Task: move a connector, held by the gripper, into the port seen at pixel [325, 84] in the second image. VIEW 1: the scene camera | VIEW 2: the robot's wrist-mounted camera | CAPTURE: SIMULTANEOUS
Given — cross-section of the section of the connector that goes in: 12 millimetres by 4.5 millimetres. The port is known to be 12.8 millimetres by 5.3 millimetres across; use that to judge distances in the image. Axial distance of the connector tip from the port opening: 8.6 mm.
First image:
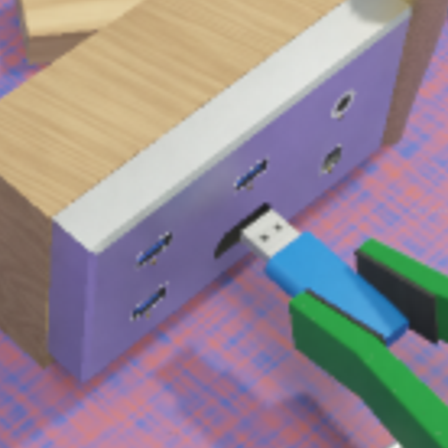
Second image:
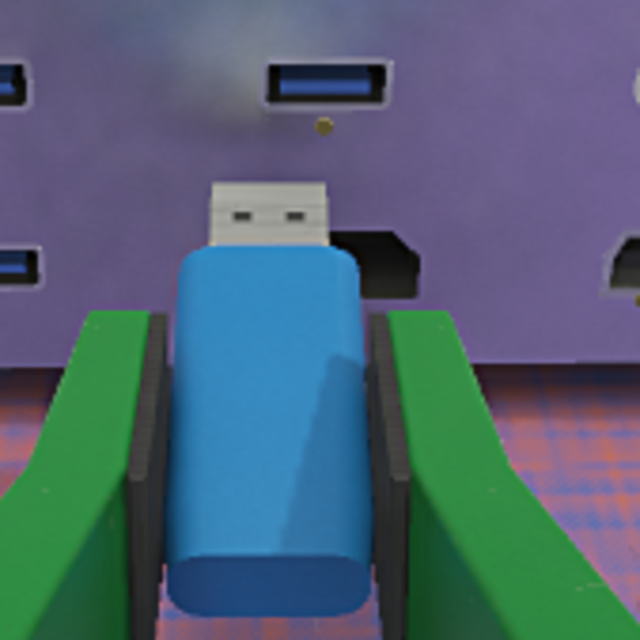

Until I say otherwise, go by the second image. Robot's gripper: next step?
Shift the connector 7.0 mm right and 8.2 mm towards the camera. Then guide it straight in.
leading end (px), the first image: (255, 224)
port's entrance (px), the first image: (251, 174)
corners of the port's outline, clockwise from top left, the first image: (236, 181), (268, 156), (266, 168), (235, 192)
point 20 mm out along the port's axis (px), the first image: (304, 217)
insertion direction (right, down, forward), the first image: [-0.69, -0.57, 0.45]
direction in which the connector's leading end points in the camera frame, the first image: [-0.66, -0.60, 0.45]
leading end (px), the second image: (268, 199)
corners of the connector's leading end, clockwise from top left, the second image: (211, 182), (326, 182), (325, 216), (212, 216)
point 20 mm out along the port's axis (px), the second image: (338, 197)
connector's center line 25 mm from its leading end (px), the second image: (268, 366)
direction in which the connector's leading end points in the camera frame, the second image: [0.00, -0.55, 0.84]
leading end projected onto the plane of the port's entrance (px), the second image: (266, 151)
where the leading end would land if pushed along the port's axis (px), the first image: (233, 206)
